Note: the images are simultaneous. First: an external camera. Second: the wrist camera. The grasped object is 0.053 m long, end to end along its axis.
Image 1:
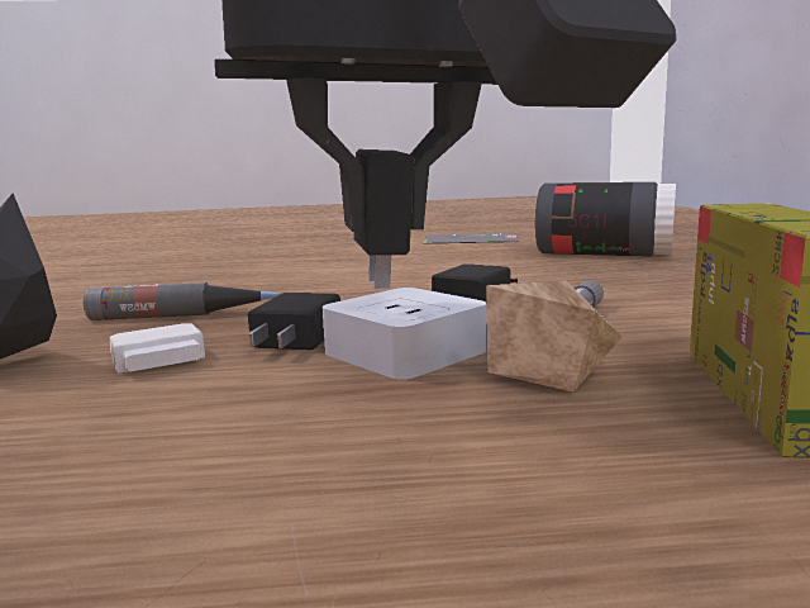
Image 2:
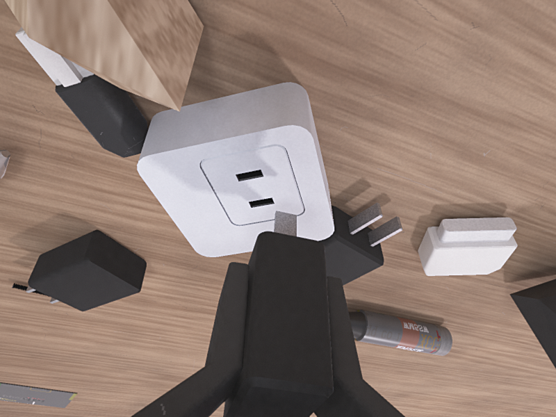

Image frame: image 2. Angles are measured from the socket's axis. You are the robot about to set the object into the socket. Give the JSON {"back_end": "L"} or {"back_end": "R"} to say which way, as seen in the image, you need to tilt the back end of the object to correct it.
{"back_end": "R"}

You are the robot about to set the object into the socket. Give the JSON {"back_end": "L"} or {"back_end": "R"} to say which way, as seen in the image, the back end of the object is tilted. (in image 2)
{"back_end": "L"}

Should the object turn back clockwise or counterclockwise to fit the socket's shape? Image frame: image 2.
counterclockwise

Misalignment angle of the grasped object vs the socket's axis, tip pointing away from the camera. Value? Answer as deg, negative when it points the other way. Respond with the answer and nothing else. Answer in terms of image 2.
4.2

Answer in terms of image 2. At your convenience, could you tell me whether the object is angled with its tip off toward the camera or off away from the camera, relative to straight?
Away

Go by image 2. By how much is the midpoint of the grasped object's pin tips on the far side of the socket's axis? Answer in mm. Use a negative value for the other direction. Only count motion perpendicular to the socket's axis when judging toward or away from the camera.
6.3

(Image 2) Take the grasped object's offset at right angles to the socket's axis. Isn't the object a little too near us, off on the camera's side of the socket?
No

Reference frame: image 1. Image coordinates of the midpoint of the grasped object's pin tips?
[378, 284]

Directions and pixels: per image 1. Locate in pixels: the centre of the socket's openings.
[403, 308]

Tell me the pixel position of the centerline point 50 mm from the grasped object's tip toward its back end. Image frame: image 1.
[383, 160]

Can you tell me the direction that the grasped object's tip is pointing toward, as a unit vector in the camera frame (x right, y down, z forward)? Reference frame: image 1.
[-0.05, 0.96, 0.27]

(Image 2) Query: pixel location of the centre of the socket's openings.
[255, 189]

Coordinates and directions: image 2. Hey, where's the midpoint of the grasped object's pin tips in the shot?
[280, 227]

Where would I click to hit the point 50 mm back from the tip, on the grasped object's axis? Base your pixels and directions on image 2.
[272, 398]

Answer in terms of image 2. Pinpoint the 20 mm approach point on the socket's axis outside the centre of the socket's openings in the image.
[254, 242]

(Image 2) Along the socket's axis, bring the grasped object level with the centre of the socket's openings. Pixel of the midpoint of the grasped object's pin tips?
[279, 203]

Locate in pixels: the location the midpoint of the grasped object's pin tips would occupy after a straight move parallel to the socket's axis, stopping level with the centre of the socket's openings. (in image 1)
[379, 308]

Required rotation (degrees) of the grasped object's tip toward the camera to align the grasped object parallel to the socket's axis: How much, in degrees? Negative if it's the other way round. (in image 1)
2.4

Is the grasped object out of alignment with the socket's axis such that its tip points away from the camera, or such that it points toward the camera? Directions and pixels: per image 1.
away
